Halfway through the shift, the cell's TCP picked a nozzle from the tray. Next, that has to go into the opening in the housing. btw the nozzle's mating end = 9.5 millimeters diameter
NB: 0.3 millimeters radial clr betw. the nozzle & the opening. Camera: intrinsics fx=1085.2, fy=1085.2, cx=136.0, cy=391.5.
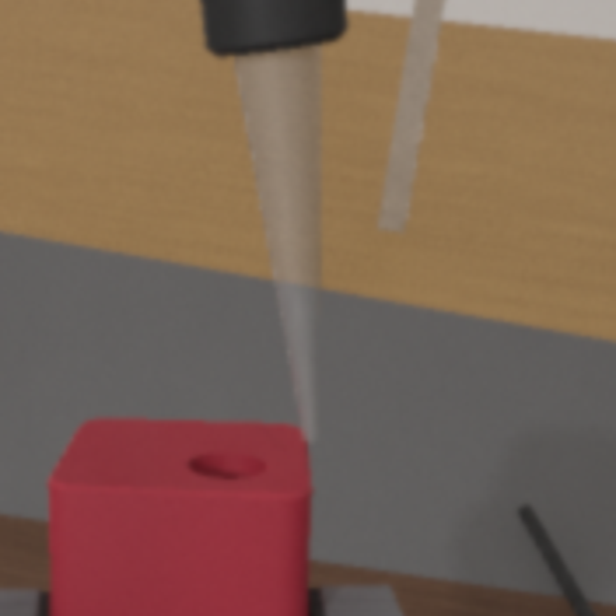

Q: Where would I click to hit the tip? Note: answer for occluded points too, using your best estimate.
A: (311, 439)
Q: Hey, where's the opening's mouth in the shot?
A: (226, 465)
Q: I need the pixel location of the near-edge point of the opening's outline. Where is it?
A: (224, 478)
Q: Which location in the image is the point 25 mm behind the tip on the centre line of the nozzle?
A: (293, 240)
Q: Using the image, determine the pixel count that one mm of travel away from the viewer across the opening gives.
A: 2.6
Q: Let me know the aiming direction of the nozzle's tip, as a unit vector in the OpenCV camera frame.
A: [0.13, 0.93, 0.34]
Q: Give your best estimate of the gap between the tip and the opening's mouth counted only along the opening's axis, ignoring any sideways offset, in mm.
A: 4.3
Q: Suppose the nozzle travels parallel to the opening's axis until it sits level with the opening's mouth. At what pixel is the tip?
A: (309, 471)
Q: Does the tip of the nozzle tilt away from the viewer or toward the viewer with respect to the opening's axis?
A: Away
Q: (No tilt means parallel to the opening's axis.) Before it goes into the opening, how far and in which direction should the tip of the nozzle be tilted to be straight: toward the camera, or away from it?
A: 6° toward the camera
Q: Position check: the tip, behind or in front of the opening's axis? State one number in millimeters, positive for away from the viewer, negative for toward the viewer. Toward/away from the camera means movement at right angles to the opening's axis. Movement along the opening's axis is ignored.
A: -1.3
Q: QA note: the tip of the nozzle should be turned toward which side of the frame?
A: Left
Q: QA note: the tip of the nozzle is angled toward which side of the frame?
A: Right
